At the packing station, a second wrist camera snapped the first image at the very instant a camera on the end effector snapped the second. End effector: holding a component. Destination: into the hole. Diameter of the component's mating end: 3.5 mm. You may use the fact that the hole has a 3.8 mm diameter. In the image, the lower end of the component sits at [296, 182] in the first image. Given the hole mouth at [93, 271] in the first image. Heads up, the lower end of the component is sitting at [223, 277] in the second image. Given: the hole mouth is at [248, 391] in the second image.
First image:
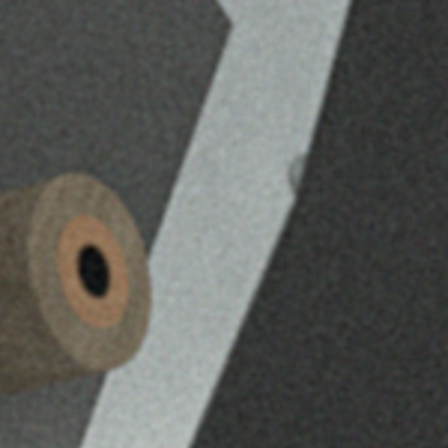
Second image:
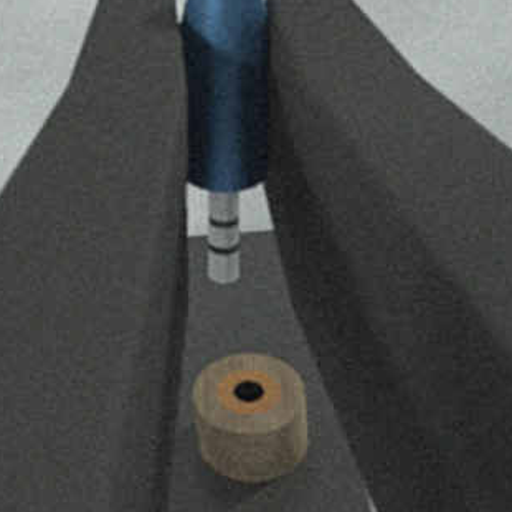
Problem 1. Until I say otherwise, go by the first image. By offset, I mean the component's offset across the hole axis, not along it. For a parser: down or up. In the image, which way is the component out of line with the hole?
up
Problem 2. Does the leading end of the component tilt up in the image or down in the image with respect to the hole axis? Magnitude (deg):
2° up
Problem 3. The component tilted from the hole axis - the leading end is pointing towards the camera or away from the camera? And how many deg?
5° towards
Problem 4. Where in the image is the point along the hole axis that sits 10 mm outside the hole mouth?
[223, 237]
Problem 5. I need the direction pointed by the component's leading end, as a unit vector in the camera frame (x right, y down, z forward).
[-0.95, 0.22, 0.20]
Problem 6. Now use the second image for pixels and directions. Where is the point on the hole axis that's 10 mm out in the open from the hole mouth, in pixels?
[242, 326]
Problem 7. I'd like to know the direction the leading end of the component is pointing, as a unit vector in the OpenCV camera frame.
[0.05, 0.92, 0.38]
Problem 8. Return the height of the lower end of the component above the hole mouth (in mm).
16.1
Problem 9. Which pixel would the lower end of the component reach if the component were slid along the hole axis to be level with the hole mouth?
[233, 384]
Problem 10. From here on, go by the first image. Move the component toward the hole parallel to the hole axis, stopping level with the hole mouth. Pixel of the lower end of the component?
[84, 240]
